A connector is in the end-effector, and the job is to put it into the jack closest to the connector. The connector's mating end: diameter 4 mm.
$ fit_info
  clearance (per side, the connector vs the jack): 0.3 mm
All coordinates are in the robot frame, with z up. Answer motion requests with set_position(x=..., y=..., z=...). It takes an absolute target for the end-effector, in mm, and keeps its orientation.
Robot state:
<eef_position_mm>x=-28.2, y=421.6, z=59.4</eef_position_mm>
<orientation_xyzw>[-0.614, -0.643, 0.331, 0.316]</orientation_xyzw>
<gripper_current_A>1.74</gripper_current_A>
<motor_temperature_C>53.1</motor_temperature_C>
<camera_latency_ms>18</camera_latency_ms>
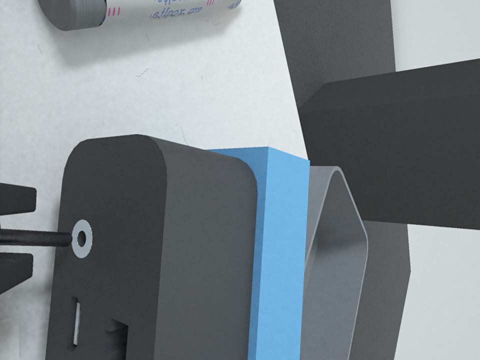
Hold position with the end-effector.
set_position(x=-28.2, y=421.6, z=59.4)
